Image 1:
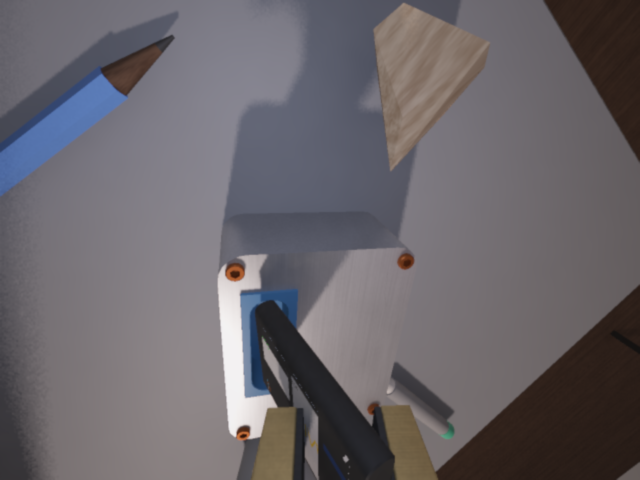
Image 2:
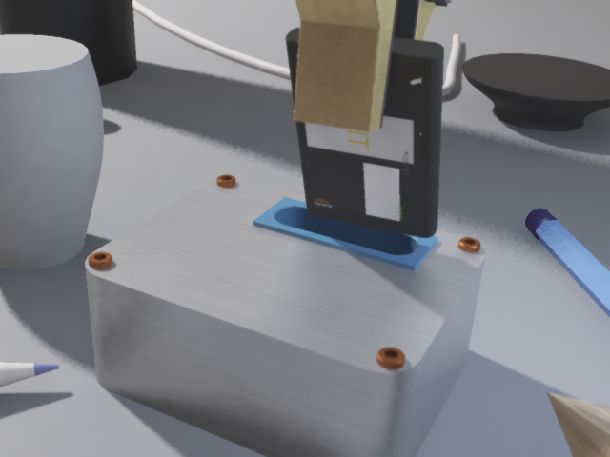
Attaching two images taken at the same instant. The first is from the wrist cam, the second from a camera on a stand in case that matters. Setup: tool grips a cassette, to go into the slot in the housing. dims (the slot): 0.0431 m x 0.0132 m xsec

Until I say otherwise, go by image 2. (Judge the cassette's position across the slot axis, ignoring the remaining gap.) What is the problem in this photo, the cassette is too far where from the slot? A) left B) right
B
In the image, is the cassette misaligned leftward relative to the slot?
No
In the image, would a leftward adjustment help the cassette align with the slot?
Yes
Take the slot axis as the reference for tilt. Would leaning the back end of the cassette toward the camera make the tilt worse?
Yes
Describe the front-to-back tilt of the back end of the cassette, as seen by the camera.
Leaning toward the camera
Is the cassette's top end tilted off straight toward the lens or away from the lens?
Toward the lens, 17 degrees.
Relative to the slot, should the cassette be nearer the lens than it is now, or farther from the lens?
Farther
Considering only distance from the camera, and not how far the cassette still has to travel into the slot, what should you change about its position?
Move it farther from the camera
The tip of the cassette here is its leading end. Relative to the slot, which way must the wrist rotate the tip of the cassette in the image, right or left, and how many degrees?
Left, 6 degrees
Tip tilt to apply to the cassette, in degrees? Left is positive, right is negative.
+6°
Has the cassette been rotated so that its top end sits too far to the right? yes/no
no
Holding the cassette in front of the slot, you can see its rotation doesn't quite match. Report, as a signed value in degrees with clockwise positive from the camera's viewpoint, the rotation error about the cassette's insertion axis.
-5 degrees
